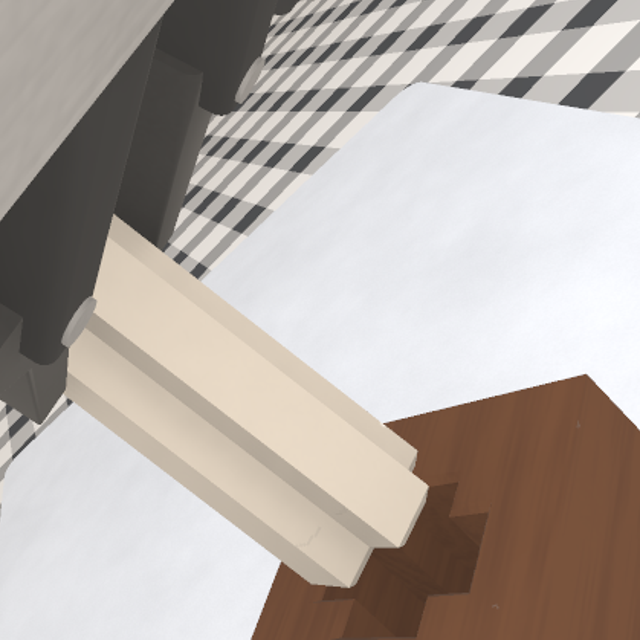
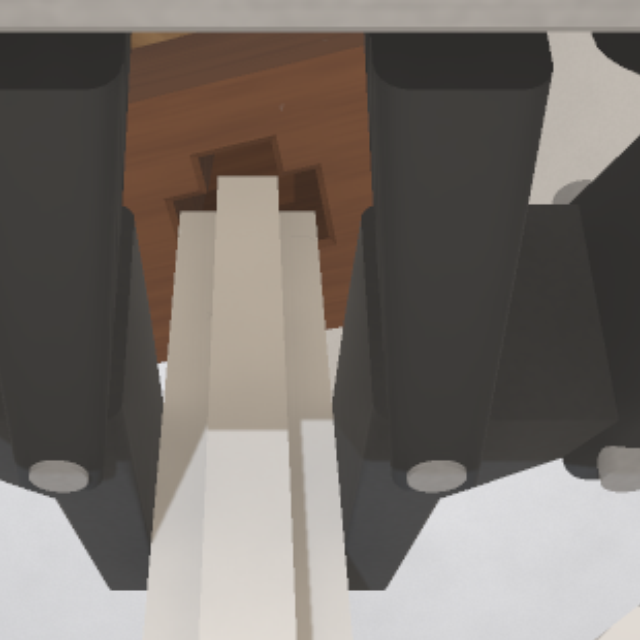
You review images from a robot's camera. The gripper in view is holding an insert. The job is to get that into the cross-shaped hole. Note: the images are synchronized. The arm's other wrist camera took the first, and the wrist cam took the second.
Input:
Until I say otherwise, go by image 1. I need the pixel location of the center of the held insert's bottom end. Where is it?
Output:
(371,523)

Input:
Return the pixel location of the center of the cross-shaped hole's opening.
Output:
(396,553)

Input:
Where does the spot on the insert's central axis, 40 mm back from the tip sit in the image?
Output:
(114,324)

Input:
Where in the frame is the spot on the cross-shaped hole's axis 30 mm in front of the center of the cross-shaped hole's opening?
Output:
(230,397)

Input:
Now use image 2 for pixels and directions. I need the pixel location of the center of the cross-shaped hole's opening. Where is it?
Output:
(251,222)

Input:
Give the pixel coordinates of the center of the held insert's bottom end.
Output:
(247,232)

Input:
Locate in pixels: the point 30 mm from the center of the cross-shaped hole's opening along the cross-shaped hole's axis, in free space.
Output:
(244,314)

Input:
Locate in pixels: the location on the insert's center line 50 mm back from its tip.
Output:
(247,476)

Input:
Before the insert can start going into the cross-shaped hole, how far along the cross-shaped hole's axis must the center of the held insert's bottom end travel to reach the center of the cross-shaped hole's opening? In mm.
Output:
6 mm

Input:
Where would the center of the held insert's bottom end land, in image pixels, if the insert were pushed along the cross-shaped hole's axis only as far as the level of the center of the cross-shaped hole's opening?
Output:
(248,217)

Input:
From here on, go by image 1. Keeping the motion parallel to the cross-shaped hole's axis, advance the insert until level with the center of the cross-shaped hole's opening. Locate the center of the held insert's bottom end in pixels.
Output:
(401,551)

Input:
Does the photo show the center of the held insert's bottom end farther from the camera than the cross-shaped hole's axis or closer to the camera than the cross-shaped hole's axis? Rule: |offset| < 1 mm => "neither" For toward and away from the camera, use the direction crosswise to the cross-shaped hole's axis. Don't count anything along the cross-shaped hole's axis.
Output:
neither

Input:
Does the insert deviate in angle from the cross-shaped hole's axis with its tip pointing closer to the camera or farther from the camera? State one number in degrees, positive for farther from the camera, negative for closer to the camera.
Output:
-8

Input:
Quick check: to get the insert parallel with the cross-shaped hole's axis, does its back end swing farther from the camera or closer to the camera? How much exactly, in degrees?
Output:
Closer, 8°

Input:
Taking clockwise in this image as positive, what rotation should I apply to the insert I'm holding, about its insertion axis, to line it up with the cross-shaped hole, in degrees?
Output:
-14°

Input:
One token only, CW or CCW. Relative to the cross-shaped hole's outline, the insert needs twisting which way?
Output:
CCW

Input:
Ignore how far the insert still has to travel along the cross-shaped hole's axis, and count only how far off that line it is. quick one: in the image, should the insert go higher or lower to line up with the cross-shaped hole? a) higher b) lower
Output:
b

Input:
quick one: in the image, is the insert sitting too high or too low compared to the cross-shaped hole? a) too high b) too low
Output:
a
